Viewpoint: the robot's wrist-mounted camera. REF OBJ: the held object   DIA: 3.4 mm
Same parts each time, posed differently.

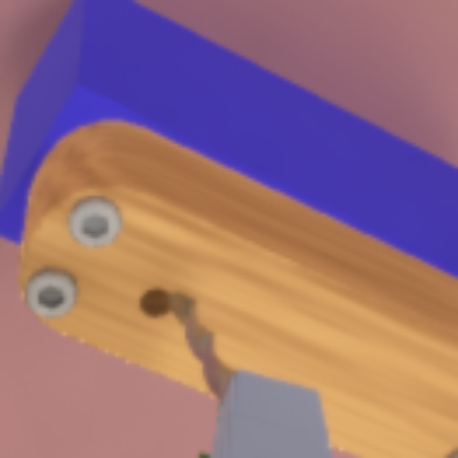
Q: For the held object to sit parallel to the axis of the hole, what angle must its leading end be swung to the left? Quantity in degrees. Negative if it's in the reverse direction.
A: -11

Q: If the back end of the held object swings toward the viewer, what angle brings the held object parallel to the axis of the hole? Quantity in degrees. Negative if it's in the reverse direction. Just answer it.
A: -6

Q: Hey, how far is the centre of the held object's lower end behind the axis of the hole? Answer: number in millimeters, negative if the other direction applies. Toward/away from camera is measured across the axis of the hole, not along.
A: -0.6

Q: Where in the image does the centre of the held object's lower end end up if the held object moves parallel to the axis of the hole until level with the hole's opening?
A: (181, 296)

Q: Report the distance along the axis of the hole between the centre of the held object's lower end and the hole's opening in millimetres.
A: 0.4 mm

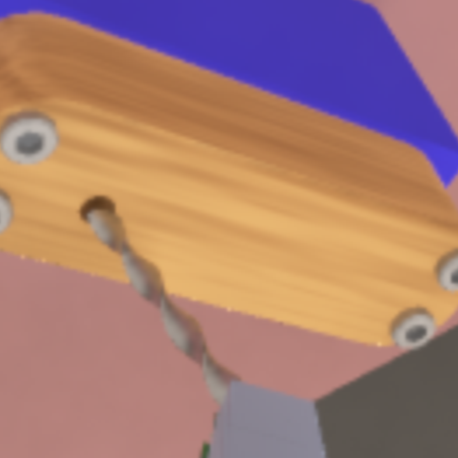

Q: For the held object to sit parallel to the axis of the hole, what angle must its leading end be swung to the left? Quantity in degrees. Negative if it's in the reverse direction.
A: -19

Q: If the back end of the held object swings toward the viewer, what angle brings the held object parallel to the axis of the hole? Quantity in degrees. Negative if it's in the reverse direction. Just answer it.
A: +10

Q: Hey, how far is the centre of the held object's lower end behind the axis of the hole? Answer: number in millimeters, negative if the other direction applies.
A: 0.0

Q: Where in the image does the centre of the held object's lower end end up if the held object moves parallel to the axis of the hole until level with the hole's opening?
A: (98, 210)

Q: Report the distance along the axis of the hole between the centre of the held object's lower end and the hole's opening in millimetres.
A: 0.8 mm
